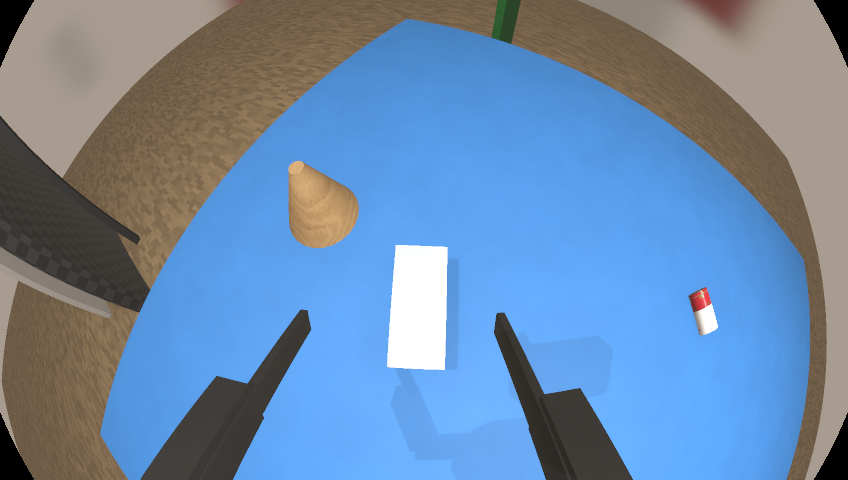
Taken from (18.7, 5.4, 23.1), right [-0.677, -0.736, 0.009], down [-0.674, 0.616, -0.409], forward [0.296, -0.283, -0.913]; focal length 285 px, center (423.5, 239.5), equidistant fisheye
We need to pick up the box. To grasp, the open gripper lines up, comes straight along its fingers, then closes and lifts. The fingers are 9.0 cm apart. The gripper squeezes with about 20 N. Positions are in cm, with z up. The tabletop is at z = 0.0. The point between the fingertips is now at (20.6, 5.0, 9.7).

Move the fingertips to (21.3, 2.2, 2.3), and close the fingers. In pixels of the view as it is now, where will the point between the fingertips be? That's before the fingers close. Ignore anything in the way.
(430, 305)

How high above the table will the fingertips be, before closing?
2.3 cm

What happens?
It's held firmly, and lifts cleanly.

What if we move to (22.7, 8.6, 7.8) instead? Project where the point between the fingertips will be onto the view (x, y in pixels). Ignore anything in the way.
(329, 342)

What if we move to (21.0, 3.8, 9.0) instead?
(415, 304)

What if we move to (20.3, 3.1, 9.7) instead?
(435, 302)

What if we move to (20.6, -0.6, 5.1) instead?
(469, 274)
